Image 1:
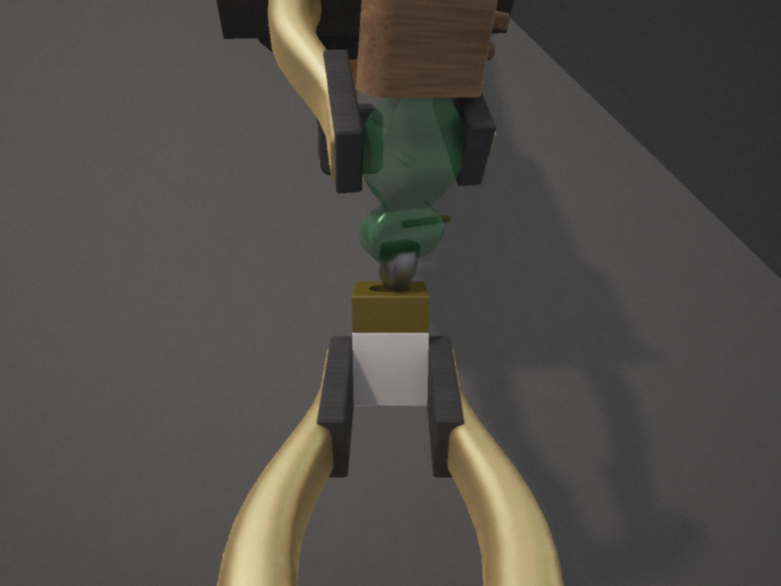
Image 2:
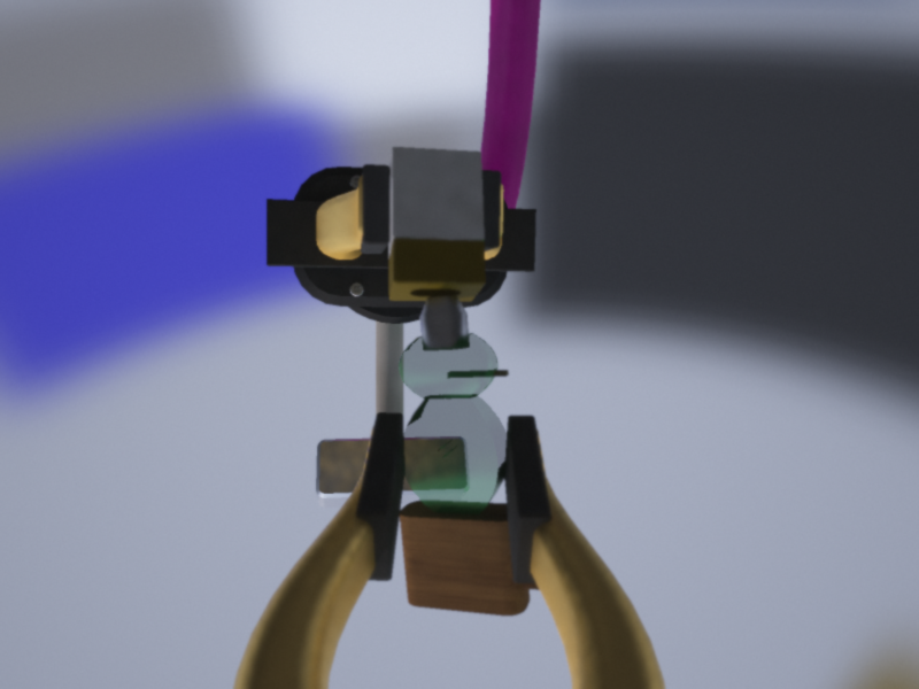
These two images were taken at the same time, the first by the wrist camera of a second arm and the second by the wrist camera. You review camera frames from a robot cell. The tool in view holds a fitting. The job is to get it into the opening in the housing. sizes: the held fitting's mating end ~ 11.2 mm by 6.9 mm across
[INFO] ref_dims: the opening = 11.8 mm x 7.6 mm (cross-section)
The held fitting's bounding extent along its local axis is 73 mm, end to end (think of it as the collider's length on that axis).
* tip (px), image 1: (395, 285)
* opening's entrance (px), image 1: (390, 288)
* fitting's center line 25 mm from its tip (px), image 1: (406, 199)
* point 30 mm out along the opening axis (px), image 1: (390, 176)
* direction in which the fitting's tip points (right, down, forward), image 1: [-0.10, 0.85, 0.51]
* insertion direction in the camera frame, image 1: [0.00, 0.96, 0.27]
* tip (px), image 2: (441, 296)
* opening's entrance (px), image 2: (435, 293)
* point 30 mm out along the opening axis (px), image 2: (438, 424)
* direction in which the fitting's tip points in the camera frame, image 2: [-0.08, -0.99, -0.11]
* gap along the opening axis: 1 mm
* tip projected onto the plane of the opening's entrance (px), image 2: (441, 293)
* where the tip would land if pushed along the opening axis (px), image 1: (395, 288)
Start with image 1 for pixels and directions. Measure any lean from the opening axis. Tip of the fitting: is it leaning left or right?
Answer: Left.
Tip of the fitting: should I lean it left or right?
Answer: Right.
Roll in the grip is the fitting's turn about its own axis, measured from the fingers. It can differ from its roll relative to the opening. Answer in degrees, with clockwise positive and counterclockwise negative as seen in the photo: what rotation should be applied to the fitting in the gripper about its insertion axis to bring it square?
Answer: +19°
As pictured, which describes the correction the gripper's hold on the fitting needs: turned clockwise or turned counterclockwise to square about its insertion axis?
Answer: It needs to be turned clockwise.
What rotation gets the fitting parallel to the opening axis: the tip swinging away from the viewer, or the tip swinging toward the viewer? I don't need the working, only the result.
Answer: toward
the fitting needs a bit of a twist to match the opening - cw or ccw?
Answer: cw
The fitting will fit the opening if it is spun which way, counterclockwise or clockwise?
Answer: clockwise
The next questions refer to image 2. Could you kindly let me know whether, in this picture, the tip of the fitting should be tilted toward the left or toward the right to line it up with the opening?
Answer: The tip should be tilted toward the right.
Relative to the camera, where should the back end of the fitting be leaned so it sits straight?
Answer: Toward the camera
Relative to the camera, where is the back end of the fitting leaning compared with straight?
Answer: Away from the camera
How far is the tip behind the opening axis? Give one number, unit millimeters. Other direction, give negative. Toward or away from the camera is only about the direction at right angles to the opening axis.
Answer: 0
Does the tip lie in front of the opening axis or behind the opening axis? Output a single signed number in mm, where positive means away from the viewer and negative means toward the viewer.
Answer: 0
